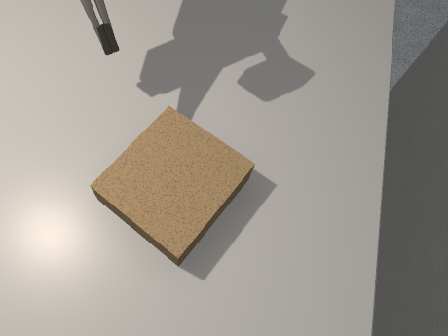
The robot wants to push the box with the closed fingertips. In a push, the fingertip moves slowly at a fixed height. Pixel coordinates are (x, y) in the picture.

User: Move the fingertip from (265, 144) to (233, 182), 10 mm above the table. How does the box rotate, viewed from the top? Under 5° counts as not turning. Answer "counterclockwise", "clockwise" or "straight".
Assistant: clockwise
